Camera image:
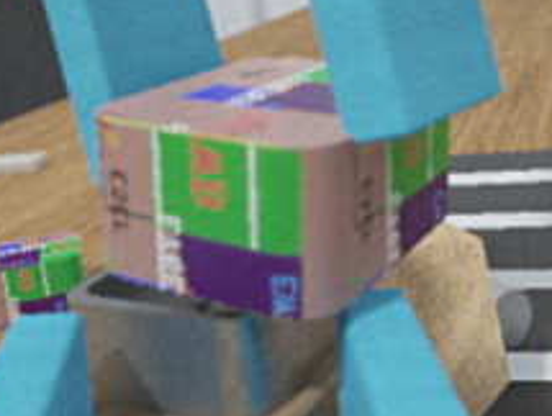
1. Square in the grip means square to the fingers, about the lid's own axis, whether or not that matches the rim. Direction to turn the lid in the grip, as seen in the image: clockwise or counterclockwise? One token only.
clockwise
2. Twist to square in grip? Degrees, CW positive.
+6.7°
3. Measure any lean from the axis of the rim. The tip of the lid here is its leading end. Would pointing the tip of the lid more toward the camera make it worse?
No
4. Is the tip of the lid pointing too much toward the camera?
No
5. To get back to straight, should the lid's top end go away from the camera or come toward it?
Away
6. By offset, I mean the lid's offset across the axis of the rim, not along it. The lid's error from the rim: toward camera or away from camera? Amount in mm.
Toward camera, 4.0 mm.
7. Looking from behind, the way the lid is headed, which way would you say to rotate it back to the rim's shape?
Counterclockwise.
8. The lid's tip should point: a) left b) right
b
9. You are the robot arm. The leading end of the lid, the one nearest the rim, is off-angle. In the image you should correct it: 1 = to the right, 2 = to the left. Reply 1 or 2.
1
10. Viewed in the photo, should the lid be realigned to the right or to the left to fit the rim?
Left
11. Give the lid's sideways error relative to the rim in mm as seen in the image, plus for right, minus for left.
+7.6 mm
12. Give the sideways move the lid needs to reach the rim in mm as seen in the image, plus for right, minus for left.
-7.6 mm
